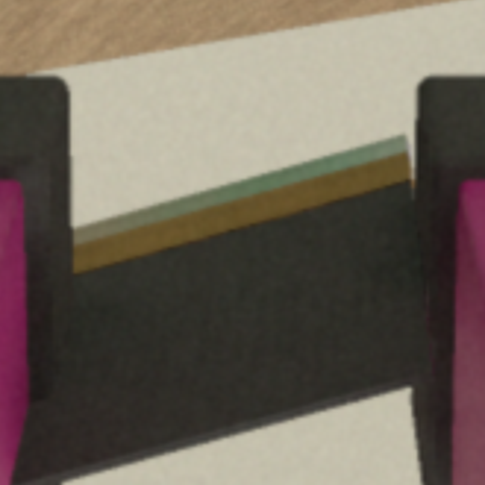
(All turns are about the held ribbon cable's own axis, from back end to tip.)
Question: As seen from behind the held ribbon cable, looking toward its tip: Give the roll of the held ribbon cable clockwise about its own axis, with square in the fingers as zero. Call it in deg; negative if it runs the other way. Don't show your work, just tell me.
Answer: -17.1
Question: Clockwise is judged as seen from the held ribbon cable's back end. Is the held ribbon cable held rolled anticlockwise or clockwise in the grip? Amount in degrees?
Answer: 17.1° anticlockwise
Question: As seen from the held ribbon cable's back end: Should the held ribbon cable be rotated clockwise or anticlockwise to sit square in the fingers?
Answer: clockwise
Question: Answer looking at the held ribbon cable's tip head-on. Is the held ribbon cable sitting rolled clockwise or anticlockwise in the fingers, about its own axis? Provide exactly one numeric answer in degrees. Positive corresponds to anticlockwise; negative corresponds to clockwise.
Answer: -17.1
